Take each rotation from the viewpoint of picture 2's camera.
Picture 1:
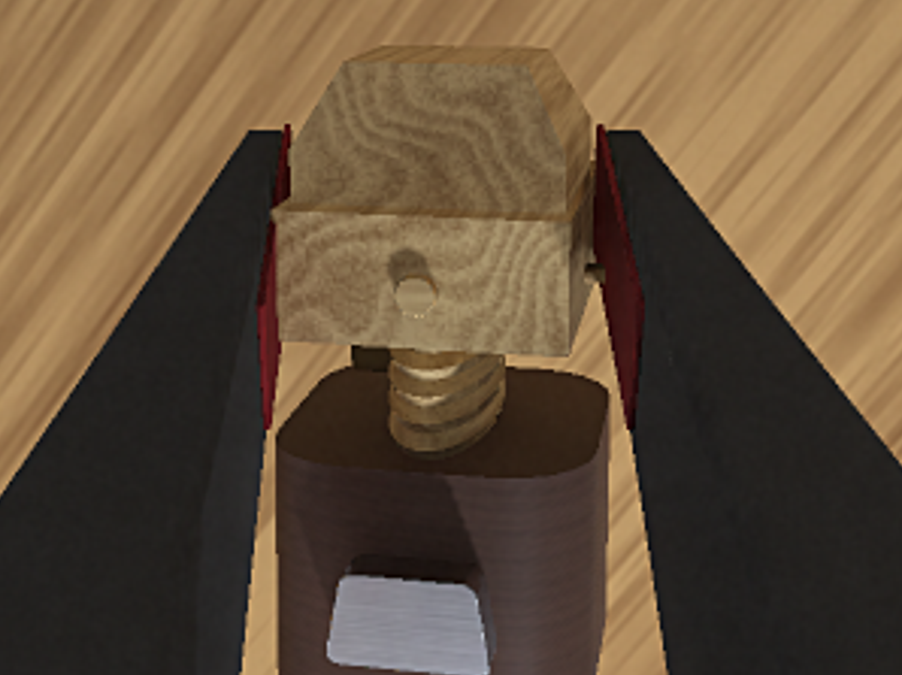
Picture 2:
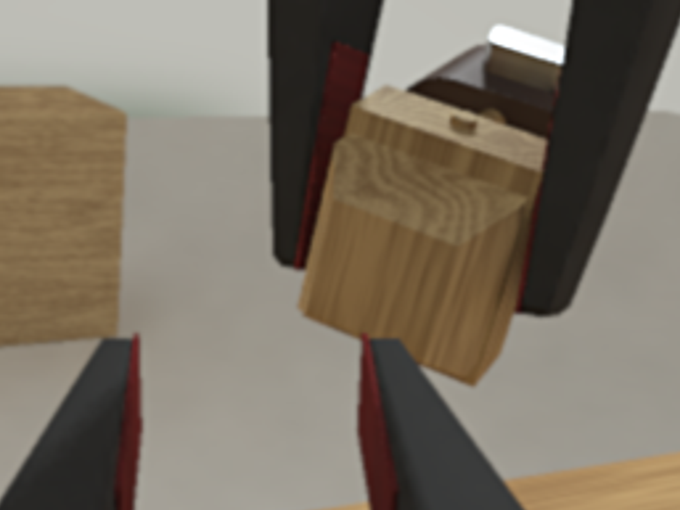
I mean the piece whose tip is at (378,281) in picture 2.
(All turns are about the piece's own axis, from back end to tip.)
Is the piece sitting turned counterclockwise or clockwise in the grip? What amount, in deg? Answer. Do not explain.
11° clockwise
